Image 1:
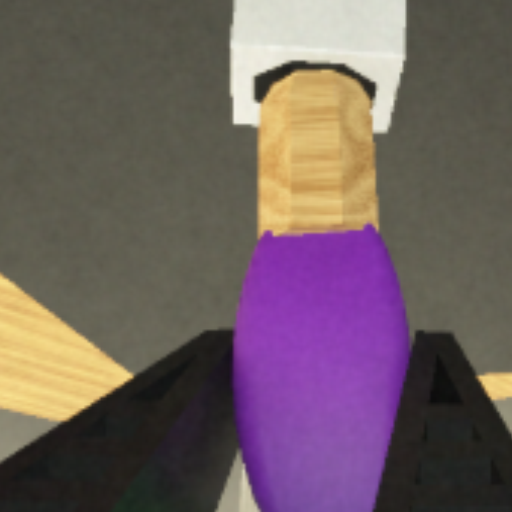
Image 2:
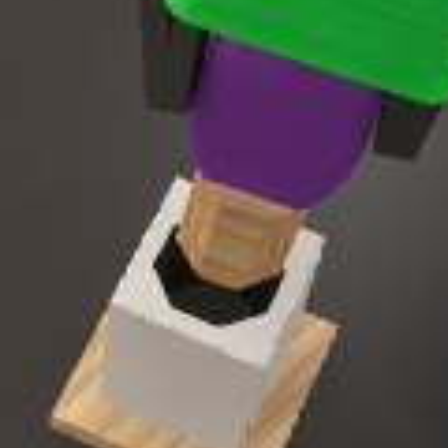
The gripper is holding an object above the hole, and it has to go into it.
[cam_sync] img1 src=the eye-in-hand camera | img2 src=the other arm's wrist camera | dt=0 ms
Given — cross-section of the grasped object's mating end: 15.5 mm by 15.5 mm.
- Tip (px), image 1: (316, 91)
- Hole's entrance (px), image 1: (314, 92)
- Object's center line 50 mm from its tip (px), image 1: (326, 450)
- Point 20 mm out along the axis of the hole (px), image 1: (307, 219)
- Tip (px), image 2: (228, 249)
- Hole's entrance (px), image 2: (219, 268)
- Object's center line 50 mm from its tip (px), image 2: (307, 45)
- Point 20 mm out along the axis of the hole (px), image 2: (236, 194)
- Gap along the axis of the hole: 1.3 mm
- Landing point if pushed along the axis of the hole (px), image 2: (227, 254)
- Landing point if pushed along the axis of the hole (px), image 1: (316, 83)

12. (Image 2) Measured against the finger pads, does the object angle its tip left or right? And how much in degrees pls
Left, 7°

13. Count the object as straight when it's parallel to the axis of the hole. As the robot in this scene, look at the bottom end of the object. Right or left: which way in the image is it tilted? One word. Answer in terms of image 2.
left

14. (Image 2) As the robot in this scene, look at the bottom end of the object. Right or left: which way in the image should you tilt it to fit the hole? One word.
right

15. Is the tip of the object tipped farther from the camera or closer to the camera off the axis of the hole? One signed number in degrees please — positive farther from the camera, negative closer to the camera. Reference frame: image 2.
1

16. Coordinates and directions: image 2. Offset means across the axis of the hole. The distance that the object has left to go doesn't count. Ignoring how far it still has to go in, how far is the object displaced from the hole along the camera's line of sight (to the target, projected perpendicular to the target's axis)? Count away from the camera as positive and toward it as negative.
+2.7 mm

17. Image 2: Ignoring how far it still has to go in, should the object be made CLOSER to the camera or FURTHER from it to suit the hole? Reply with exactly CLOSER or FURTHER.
CLOSER
